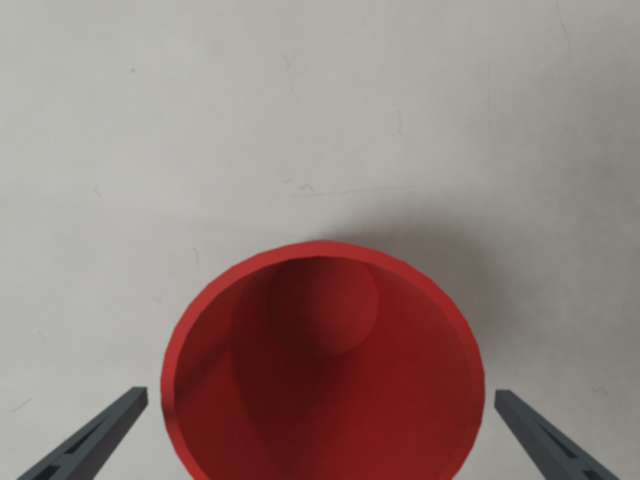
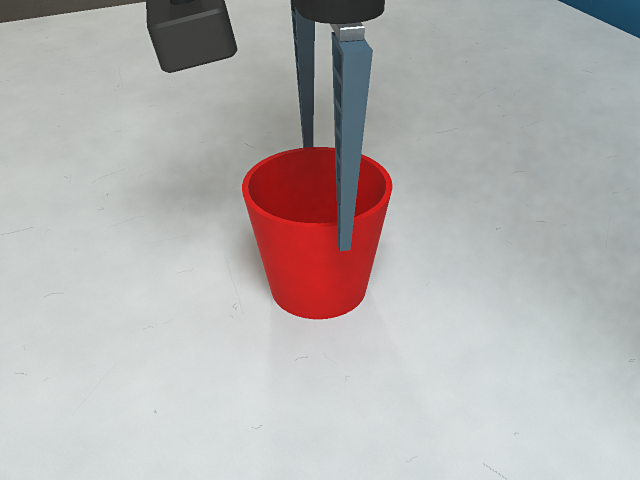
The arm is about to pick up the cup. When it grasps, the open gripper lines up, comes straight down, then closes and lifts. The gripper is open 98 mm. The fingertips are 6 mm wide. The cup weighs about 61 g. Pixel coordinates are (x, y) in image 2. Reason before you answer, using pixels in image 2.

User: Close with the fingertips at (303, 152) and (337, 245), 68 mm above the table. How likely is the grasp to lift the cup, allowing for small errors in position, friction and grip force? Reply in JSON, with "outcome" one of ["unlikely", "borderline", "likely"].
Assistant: Way in: clear.
The fingers overlap it by 8 mm from their tips.
Width at the pads: 83 mm
Once gripped, the pads press on it head-on.
Weight: about 61 g
Center of mass: (318, 242), 3 mm horizontally from the middle of where it's gripped
The pads can hold that.
Answer: {"outcome": "likely"}
